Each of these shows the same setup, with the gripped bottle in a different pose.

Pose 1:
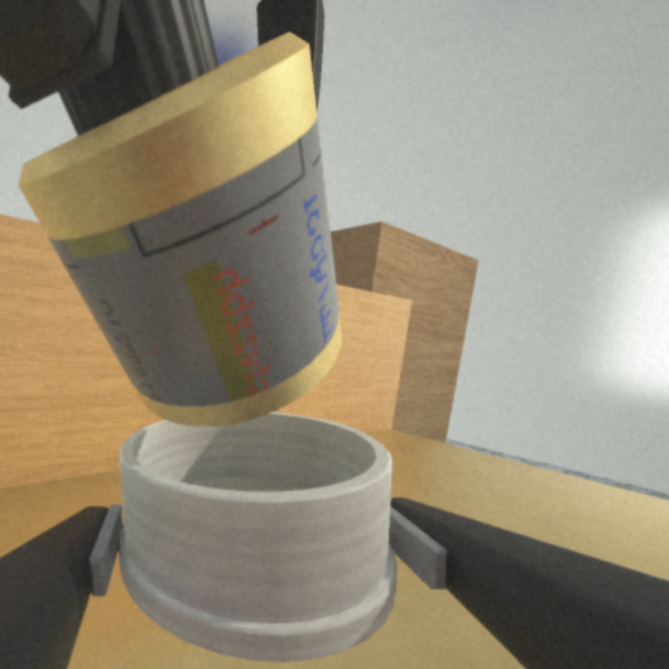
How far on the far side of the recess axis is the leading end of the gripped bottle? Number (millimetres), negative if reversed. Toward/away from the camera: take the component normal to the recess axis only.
11
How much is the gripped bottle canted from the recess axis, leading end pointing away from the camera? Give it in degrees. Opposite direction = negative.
32
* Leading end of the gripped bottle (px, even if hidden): [231, 356]

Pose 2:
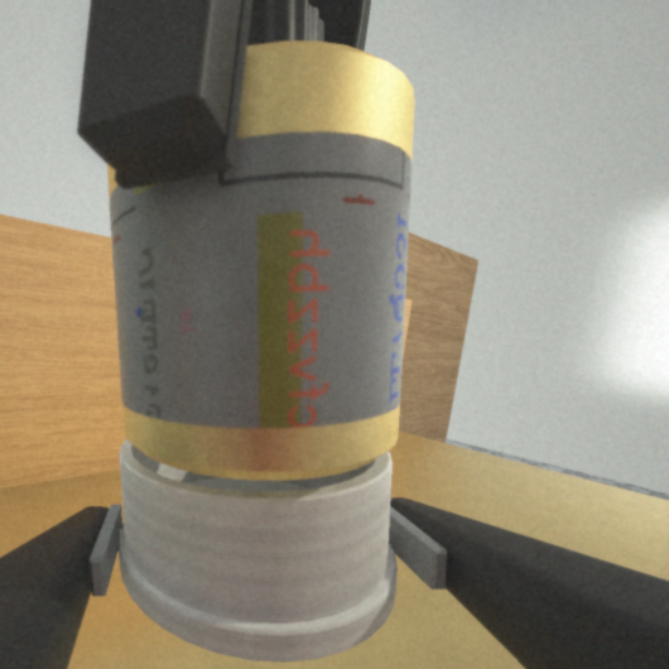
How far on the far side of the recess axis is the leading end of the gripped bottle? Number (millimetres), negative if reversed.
-8
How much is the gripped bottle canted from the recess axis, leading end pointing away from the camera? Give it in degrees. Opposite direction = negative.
0
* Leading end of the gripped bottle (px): [249, 432]

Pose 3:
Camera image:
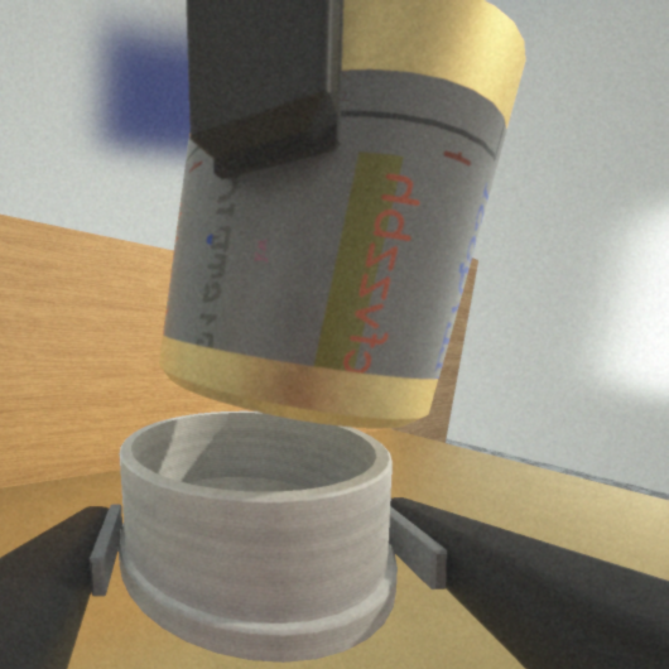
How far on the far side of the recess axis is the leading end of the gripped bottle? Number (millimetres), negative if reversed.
-4
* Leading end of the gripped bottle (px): [279, 390]
